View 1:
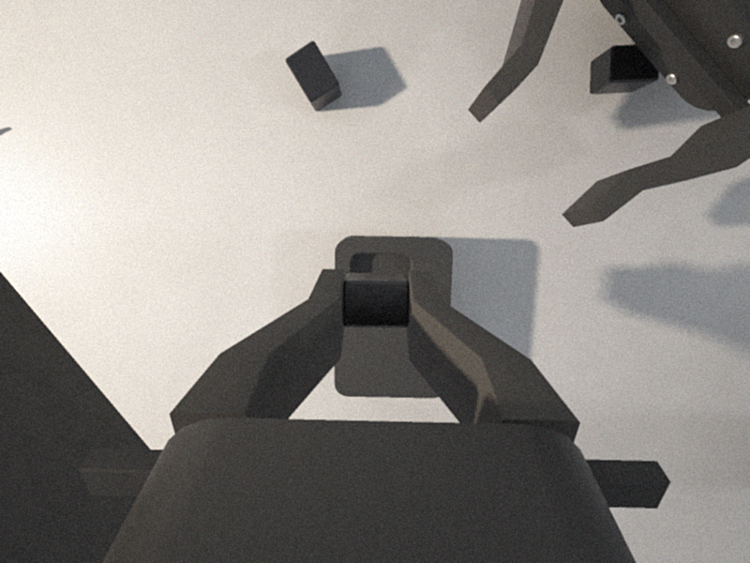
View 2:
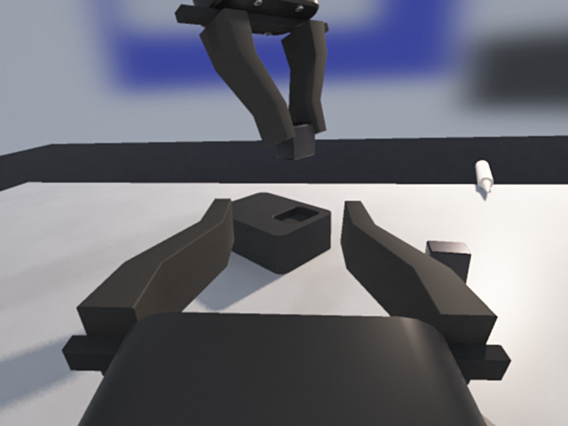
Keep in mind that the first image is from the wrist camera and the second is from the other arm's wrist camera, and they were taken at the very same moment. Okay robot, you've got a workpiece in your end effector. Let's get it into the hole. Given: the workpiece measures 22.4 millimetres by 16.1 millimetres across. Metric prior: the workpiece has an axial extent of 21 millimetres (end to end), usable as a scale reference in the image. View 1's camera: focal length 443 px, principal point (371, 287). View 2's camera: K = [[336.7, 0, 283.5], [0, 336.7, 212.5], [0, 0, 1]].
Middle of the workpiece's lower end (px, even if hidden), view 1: (375, 293)
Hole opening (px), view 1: (380, 277)
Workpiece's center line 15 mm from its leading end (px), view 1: (375, 301)
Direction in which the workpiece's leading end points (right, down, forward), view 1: [0.01, -0.17, 0.99]
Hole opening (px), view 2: (295, 214)
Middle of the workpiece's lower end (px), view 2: (296, 156)
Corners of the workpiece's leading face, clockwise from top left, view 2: (277, 157), (298, 152), (314, 154), (293, 160)
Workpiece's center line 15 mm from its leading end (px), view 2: (295, 133)
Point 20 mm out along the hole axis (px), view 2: (295, 187)
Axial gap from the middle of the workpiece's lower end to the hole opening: 41.5 mm
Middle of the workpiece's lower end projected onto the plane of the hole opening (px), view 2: (297, 213)
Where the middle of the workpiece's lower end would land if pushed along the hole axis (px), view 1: (375, 278)
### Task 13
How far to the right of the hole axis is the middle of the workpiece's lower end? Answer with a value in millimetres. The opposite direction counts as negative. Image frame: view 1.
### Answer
-2.4
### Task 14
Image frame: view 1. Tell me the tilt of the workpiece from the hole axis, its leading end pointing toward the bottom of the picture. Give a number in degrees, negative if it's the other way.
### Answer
0
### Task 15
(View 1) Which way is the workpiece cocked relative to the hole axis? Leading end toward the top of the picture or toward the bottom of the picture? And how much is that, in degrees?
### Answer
0°
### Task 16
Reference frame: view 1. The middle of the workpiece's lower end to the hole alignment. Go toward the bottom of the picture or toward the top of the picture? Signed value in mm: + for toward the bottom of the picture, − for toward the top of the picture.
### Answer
-0.3
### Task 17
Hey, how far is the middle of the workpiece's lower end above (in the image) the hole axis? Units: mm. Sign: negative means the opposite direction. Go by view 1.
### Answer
-0.3
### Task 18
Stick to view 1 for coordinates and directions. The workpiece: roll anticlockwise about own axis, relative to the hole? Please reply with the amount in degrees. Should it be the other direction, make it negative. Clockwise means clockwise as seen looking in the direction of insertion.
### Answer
0
